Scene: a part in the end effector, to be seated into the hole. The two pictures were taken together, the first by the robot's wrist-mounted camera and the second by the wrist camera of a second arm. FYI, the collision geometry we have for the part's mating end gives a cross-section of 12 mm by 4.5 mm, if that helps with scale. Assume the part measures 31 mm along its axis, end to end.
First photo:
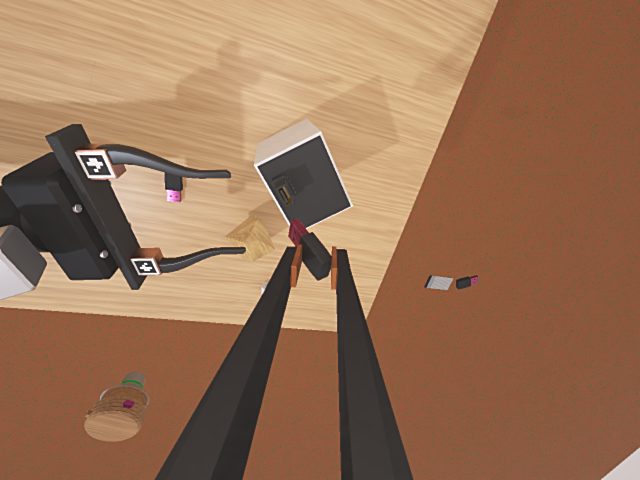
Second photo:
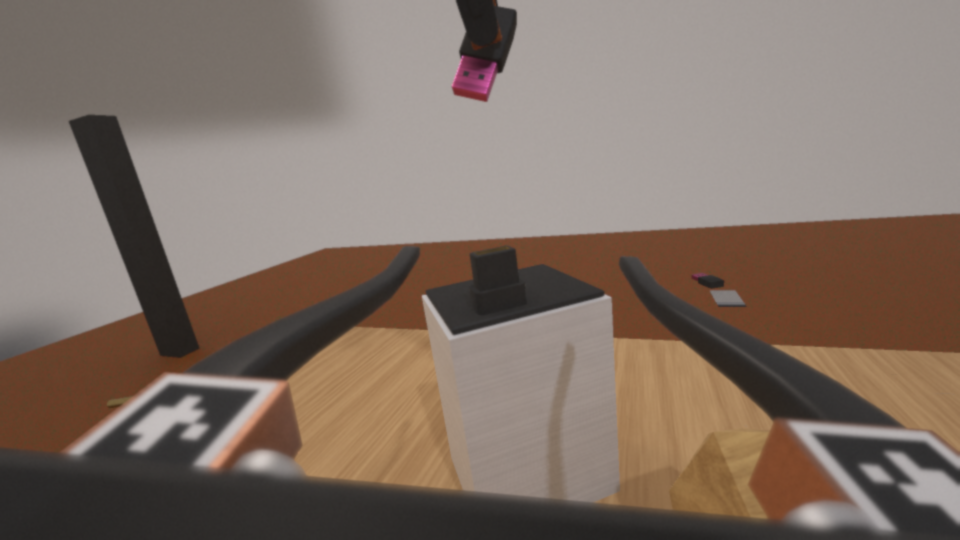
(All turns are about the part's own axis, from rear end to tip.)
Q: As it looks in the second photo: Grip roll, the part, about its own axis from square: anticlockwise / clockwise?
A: anticlockwise

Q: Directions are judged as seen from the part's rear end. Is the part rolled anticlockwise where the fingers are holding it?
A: no

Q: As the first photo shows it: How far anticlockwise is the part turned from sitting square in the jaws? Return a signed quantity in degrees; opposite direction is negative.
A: -12
